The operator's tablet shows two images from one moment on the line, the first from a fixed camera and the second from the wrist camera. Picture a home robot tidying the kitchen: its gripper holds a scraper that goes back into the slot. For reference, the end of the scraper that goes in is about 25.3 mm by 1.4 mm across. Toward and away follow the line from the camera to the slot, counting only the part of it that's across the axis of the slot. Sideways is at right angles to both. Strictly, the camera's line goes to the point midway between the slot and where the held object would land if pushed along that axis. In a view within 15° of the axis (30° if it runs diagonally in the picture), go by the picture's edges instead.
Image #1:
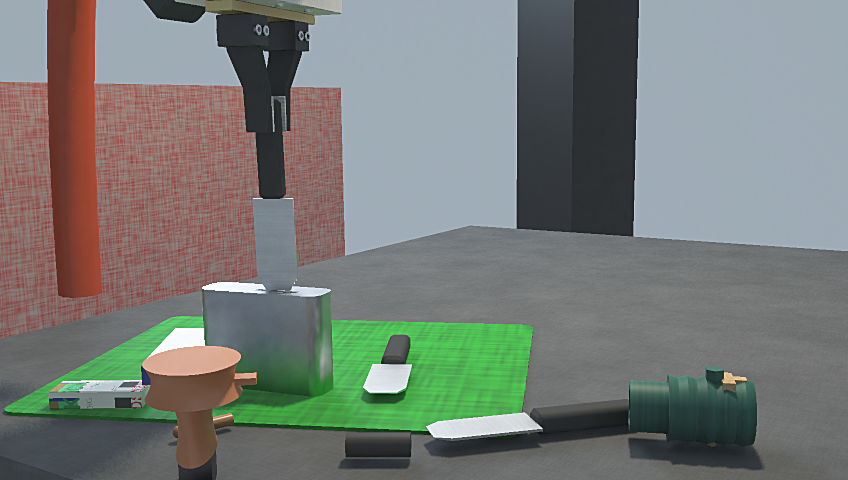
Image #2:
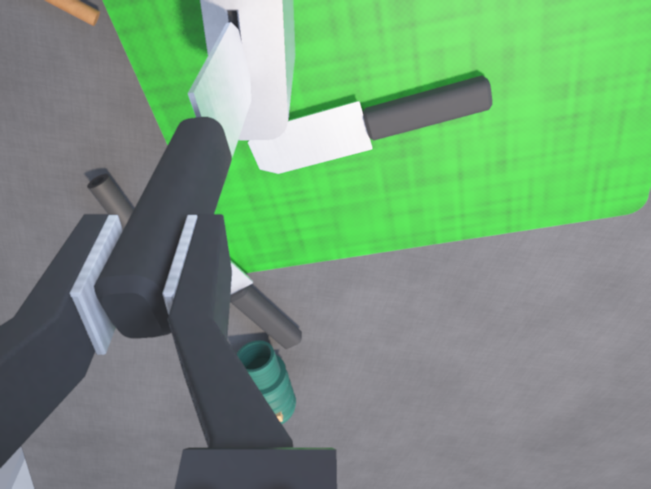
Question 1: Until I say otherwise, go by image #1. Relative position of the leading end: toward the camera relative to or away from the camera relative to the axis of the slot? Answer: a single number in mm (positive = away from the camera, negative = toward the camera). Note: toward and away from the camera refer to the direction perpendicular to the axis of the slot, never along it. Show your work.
Image #1: leading end at (278, 289), slot at (276, 291)
Image #2: leading end at (243, 54), slot at (236, 54)
Let g be the gap along the axis, d the offset away from image #1's camera, and s the offset to the right in image #1
s ≈ 1.0 mm
In image #1 it looks 0.6 mm out along the axis: 0.98 g + 0.2 d = 0.6
In image #2 it looks -0.9 mm out along the axis: 0.39 g - 0.74 d + 0.55 s = -0.9
Solving: g = 0.2 mm, d = 2.1 mm
Answer: 2.1
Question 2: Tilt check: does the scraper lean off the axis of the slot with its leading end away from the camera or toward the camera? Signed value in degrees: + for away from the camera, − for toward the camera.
2
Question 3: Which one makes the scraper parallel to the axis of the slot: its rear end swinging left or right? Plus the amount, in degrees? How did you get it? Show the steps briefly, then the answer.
Leading end at (278, 289)
50 mm back along its center line: (273, 208)
If it were straight, that would be at (275, 207)
The difference has a component of 1.8 px left
At about 1.7 px/mm, that's 1.8 / 1.7 = 1.1 mm
Its rear end leans asin(1.1 / 50) = 1° that way, so its leading end points right
Answer: right, 1 degree
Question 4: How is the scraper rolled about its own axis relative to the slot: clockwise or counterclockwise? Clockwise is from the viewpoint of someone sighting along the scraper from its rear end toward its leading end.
counterclockwise
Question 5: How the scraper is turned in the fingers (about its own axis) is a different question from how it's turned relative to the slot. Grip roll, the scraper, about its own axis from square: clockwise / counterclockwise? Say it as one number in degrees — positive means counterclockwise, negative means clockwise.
9
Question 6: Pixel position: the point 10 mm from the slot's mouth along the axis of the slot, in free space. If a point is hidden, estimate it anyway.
(276, 274)
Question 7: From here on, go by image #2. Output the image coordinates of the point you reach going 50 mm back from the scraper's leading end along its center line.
(211, 129)
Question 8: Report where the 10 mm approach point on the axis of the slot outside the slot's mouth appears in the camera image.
(232, 66)
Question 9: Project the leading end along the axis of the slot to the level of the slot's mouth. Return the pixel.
(243, 54)
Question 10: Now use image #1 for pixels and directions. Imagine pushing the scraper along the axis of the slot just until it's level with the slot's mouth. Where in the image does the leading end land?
(278, 290)
